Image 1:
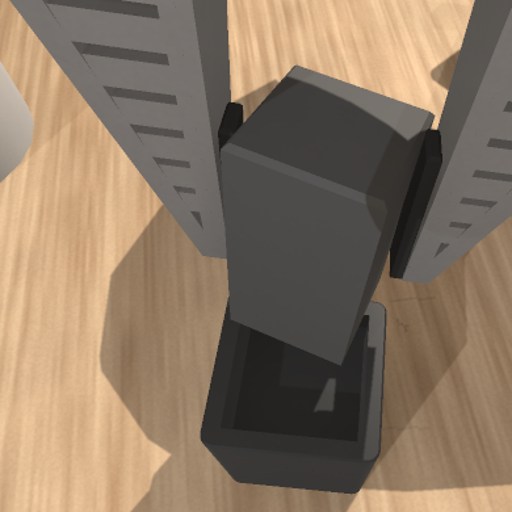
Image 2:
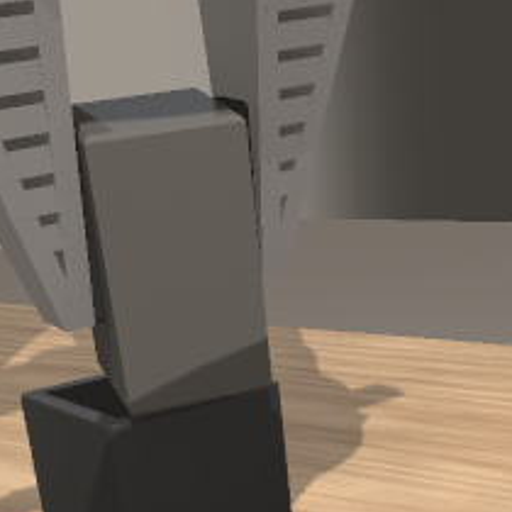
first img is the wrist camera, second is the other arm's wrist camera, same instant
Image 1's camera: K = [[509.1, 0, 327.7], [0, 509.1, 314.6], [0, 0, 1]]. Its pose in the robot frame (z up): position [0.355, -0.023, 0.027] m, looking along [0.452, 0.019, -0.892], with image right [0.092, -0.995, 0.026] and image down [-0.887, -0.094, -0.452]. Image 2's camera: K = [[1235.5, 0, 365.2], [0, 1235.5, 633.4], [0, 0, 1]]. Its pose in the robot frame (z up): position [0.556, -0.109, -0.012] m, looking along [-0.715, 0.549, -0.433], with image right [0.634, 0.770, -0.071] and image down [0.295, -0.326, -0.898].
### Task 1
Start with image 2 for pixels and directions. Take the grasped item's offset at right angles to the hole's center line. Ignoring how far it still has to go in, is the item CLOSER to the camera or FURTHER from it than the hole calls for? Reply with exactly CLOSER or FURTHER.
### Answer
CLOSER
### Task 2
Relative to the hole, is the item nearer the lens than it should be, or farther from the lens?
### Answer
Nearer
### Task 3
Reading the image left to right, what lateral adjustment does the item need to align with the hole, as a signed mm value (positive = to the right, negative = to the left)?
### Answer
-5 mm
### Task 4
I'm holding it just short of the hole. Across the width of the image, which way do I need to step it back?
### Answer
To the left.
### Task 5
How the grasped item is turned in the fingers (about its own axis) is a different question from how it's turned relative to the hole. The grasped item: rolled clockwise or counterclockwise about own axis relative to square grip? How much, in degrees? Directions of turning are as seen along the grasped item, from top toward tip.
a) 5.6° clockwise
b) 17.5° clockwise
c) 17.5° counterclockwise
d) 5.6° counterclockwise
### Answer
b
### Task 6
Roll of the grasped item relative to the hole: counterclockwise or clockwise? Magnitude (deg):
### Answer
Clockwise, 17.4°
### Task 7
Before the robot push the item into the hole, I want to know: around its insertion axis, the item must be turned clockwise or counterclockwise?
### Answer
Counterclockwise
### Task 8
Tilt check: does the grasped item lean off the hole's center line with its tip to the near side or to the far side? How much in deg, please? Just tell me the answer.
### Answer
Far side, 9.2°
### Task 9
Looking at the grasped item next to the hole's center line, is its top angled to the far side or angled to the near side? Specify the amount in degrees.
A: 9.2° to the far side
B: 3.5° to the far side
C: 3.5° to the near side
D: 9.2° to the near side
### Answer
D
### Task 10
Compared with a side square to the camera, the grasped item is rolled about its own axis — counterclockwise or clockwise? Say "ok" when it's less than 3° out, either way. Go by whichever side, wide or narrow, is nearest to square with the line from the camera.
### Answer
Counterclockwise
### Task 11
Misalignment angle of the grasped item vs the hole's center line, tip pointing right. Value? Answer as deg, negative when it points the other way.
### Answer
0.6
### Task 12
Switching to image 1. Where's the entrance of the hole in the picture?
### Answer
(299, 368)
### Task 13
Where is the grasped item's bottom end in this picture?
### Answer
(308, 300)
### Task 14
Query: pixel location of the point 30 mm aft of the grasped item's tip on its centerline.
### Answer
(329, 171)
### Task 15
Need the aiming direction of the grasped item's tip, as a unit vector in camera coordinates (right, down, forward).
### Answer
[-0.12, 0.56, 0.82]
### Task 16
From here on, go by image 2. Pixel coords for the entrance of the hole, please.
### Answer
(147, 387)
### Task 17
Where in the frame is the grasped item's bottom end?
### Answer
(183, 377)
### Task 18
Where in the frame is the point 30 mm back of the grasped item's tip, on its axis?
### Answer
(153, 166)
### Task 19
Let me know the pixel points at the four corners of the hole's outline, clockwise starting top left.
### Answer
(43, 392), (173, 361), (254, 382), (117, 418)
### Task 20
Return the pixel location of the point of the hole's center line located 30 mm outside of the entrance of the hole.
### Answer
(117, 183)
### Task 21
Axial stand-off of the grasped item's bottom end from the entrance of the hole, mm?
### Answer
3 mm
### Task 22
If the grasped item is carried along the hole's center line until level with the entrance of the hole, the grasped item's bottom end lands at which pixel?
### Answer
(186, 400)
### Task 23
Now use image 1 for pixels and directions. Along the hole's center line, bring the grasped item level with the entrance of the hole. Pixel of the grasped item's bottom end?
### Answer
(308, 309)
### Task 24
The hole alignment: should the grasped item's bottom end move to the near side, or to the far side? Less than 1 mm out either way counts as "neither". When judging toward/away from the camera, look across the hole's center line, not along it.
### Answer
Near side
